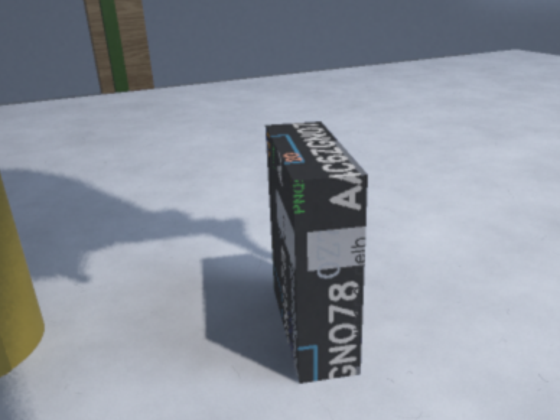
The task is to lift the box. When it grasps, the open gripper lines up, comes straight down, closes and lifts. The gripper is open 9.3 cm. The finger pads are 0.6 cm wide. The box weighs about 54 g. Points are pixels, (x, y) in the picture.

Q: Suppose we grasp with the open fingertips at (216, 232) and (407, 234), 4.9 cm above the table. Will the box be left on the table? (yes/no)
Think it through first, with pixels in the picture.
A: Way in: clear.
The fingers overlap it by 4.6 cm from their tips.
Width at the pads: 2.9 cm
Once gripped, the pads press on it about 15° from head-on.
Weight: about 54 g
Center of mass: (310, 244), 1.0 cm horizontally from the middle of where it's gripped
The pads can hold that.
Answer: no
